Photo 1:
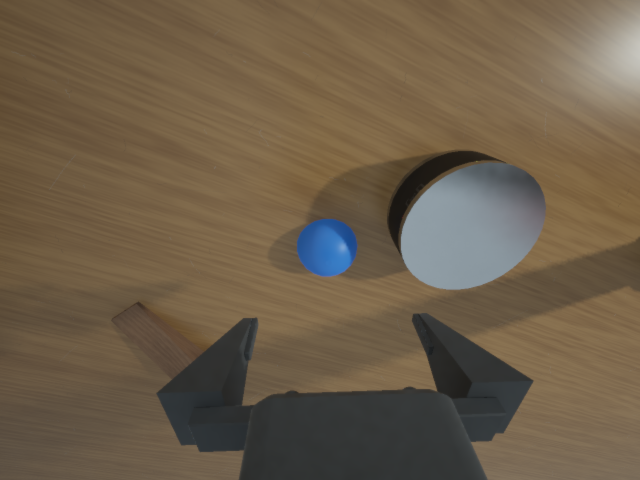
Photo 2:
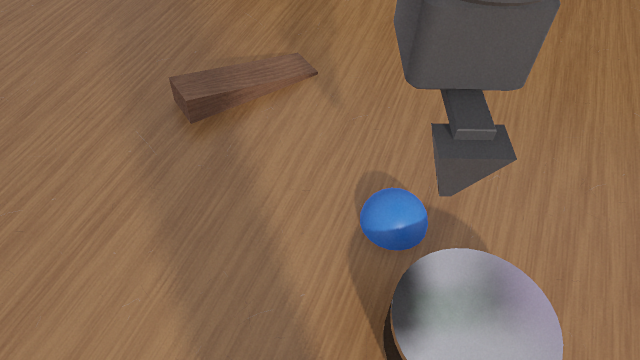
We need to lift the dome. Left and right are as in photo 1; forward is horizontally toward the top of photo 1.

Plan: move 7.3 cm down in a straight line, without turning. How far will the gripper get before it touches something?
About 5.3 cm
